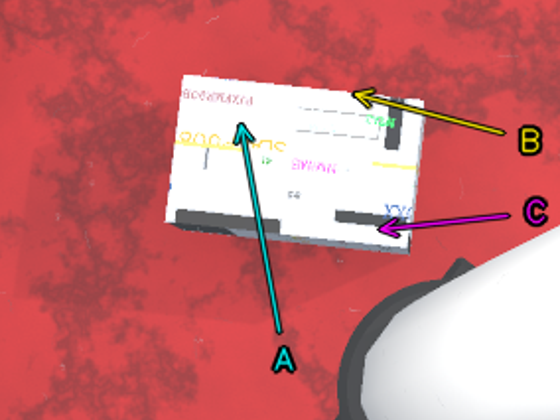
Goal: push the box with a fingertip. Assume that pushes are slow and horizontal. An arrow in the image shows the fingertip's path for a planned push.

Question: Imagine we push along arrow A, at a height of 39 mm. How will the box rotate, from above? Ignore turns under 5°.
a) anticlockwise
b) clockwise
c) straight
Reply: b
